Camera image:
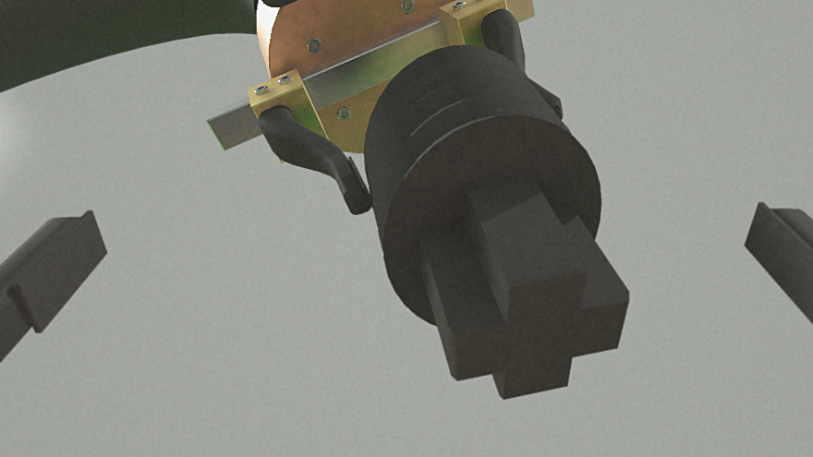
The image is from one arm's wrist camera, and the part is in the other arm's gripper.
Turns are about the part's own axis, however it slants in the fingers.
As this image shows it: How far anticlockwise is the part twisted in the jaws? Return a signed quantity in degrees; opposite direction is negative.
-13
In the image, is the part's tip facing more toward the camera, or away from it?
Toward
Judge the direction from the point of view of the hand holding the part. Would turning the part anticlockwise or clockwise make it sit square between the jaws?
Clockwise
